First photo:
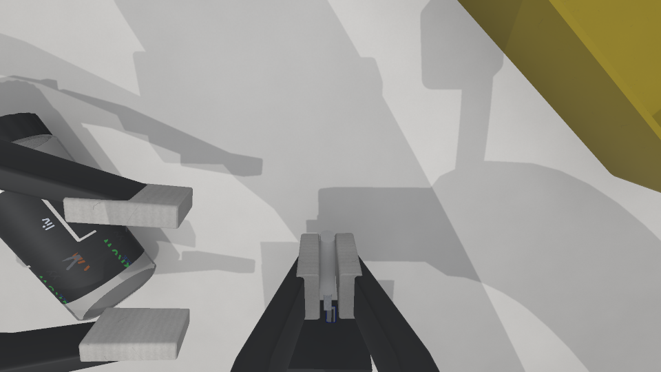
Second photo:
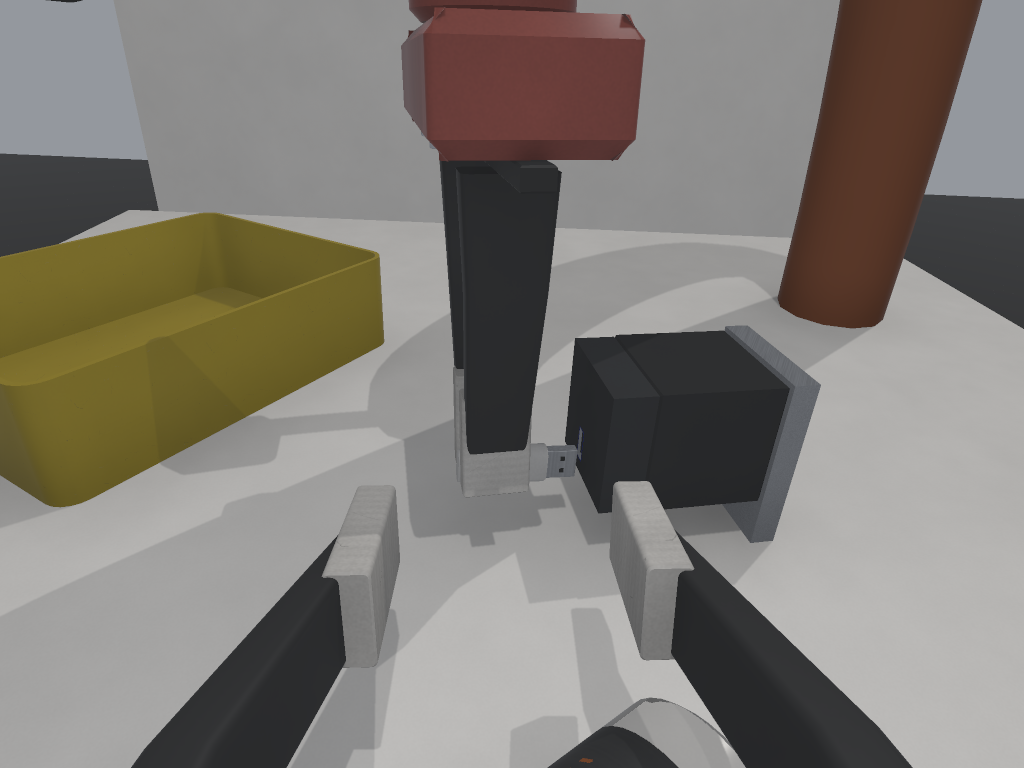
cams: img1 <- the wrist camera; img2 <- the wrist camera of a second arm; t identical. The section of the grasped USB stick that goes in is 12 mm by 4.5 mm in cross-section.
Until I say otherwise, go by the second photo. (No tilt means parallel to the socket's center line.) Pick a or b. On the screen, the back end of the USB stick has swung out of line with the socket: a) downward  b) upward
b

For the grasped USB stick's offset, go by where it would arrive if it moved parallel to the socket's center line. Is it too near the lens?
No

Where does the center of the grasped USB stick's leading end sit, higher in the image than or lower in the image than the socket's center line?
Lower

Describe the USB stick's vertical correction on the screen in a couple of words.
Move it up

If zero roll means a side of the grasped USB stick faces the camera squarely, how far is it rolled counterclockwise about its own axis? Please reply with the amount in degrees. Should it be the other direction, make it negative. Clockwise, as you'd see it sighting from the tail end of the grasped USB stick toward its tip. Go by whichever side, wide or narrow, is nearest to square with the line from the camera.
-33

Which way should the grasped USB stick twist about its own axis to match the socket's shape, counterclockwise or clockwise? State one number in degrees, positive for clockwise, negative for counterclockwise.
3

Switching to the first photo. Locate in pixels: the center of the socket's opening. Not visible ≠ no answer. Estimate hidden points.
(331, 313)

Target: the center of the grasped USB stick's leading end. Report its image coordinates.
(327, 303)

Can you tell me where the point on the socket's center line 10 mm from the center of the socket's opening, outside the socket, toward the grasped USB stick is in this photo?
(331, 299)

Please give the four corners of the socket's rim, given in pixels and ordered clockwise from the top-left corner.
(326, 306), (335, 306), (335, 322), (326, 321)

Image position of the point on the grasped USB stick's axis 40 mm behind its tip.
(327, 245)

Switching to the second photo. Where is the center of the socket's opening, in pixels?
(580, 443)

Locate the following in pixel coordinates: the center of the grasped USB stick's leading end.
(574, 460)

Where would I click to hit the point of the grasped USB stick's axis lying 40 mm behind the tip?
(472, 465)

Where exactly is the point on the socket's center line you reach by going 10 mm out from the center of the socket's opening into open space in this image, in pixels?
(555, 445)

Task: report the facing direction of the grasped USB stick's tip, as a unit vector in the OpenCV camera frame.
[0.98, -0.02, 0.20]

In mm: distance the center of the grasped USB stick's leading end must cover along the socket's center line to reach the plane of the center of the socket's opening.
2.4 mm

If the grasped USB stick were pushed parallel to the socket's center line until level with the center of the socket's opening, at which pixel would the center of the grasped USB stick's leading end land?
(580, 460)

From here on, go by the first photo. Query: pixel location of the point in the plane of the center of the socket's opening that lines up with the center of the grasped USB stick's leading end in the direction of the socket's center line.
(327, 306)

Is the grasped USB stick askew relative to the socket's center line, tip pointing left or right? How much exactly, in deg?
0°
